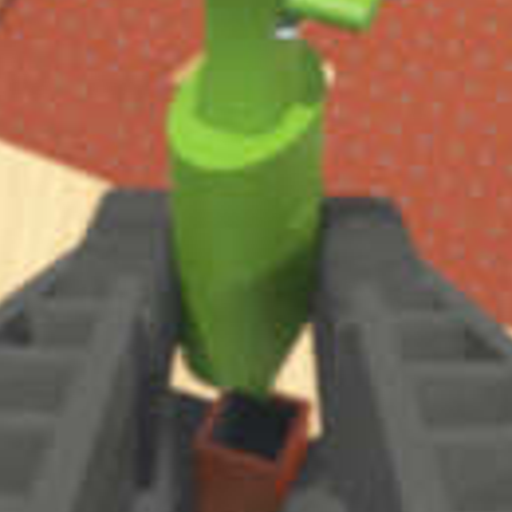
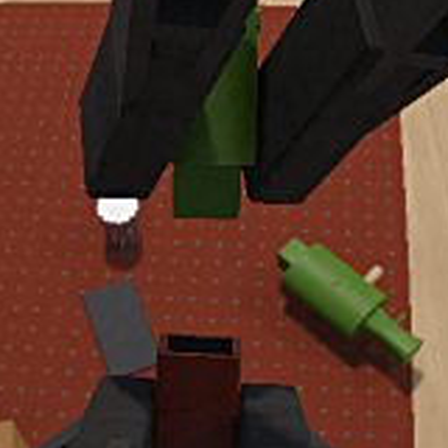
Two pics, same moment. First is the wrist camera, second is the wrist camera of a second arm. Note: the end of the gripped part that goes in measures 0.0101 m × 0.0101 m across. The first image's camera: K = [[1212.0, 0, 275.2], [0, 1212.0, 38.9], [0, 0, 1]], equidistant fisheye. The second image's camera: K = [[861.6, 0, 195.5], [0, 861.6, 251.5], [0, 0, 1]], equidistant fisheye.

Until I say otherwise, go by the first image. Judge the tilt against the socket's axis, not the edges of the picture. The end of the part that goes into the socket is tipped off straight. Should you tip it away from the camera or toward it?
away

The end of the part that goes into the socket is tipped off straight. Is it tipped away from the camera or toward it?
toward

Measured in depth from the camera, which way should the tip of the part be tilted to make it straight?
Away from the camera

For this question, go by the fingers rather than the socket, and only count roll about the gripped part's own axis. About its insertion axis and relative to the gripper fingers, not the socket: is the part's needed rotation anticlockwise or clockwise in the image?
anticlockwise

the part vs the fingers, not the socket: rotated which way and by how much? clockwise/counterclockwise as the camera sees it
clockwise, 23°

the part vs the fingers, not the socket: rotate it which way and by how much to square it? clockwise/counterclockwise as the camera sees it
counterclockwise, 23°

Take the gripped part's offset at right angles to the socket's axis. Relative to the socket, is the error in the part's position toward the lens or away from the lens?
Toward the lens

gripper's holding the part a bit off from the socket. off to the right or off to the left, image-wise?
to the left

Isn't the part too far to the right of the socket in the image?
No

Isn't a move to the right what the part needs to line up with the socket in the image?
Yes
